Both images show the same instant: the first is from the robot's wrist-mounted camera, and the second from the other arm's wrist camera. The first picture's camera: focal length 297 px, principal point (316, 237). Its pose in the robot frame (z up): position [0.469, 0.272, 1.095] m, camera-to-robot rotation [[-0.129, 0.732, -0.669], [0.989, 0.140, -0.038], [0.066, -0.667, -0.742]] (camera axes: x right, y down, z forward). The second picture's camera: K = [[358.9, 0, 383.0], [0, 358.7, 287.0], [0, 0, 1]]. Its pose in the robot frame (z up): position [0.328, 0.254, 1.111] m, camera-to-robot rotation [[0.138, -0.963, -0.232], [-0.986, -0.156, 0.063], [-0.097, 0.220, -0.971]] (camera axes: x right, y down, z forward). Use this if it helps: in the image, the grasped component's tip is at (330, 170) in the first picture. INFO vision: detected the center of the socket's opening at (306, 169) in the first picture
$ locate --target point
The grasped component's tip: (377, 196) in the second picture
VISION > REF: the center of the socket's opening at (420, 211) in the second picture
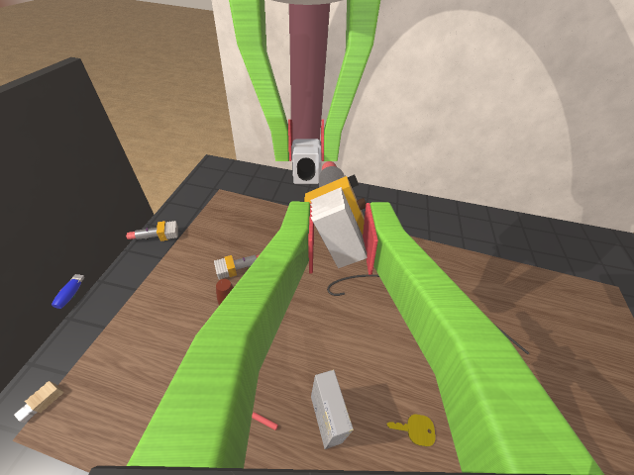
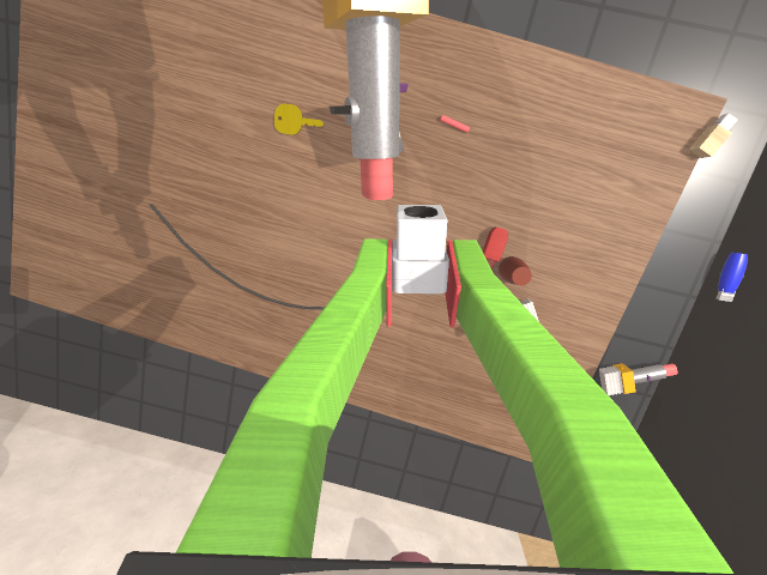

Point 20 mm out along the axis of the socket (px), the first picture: (305, 183)
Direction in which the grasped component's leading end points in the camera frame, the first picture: [-0.02, -0.56, 0.83]
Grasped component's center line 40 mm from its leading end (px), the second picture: (373, 40)
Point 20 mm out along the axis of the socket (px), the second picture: (423, 144)
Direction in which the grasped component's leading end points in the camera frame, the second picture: [0.02, 0.89, 0.46]
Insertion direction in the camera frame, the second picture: [0.00, 0.89, 0.46]
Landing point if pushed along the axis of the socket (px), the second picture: (377, 212)
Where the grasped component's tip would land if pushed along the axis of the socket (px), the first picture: (330, 167)
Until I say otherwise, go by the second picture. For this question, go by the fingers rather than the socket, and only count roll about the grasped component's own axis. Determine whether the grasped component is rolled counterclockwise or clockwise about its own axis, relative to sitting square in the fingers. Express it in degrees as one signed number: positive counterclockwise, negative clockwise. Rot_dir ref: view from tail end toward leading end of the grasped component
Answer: +25
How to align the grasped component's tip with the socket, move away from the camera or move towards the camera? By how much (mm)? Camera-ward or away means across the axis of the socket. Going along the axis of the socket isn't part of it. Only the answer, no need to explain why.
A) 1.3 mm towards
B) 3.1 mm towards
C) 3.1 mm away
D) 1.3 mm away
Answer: D
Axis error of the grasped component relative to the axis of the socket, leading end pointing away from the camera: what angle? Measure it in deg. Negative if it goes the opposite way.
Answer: 0
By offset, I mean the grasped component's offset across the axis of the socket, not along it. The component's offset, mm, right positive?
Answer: -13.8 mm
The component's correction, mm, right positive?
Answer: 13.8 mm
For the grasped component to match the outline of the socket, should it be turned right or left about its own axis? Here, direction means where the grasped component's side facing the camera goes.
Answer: Left
